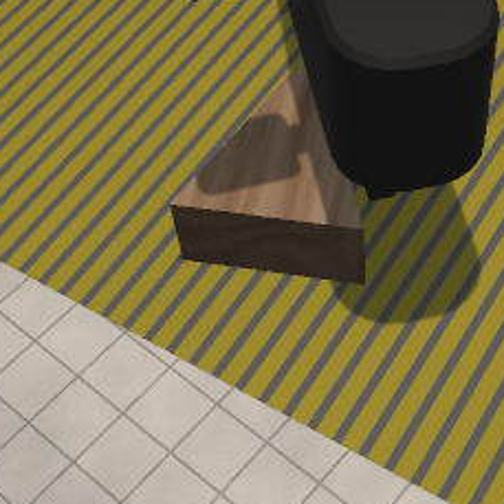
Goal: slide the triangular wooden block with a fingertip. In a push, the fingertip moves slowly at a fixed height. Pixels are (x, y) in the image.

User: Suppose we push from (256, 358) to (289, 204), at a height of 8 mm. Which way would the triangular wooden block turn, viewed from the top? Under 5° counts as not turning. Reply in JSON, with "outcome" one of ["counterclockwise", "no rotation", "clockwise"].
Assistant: {"outcome": "no rotation"}
